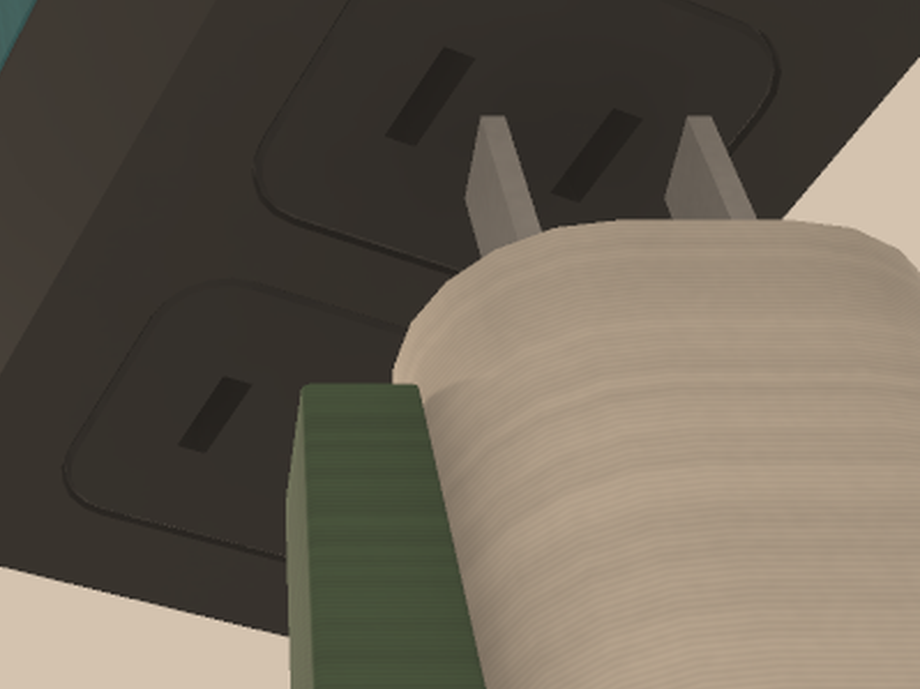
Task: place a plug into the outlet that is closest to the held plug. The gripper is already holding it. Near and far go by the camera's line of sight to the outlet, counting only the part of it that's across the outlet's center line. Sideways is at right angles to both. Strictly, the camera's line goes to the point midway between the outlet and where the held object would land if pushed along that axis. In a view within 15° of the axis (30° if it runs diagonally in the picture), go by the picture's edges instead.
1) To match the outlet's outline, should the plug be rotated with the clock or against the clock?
with
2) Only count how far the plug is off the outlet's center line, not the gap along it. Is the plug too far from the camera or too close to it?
Too far from the camera, by 2 mm.
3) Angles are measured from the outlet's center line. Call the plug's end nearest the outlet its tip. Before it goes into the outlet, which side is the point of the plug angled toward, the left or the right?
It's angled toward the right.
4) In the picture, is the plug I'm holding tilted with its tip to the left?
No
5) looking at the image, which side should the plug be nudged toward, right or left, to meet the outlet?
left
